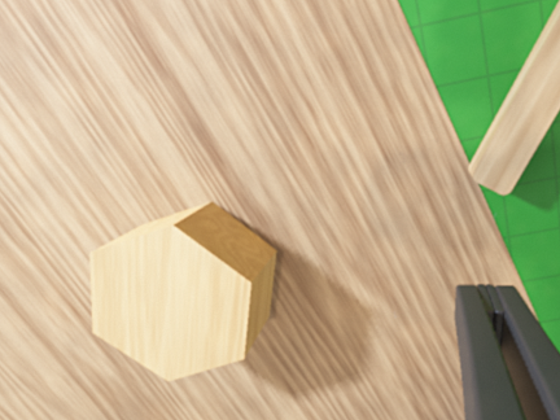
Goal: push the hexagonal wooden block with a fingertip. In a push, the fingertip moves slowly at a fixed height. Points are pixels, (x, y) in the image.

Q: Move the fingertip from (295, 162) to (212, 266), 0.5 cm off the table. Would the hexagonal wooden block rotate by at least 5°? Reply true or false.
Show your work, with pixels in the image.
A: In the image, it goes mostly down.
The center of mass is at (190, 289). Projected to the push's height, it's at (204, 275).
The push's line passes through the center of mass.
Pushing down, through the center of mass, slides it with almost no turn.
Answer: false
